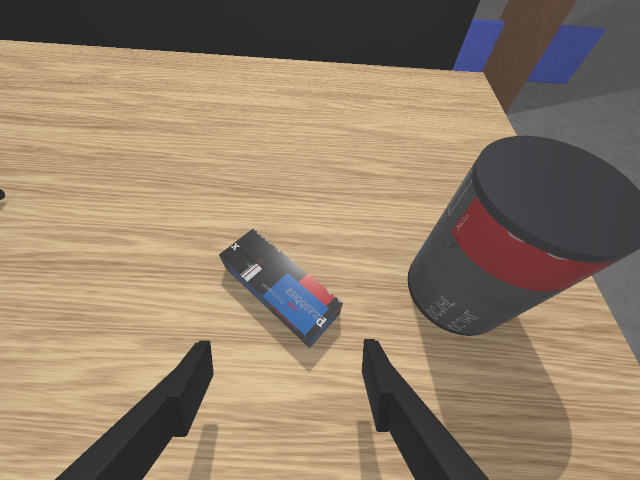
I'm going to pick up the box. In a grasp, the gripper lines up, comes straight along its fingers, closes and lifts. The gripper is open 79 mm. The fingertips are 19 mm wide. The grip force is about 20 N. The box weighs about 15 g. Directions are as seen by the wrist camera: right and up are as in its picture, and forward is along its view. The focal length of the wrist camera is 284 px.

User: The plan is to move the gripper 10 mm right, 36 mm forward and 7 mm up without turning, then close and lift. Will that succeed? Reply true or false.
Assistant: false
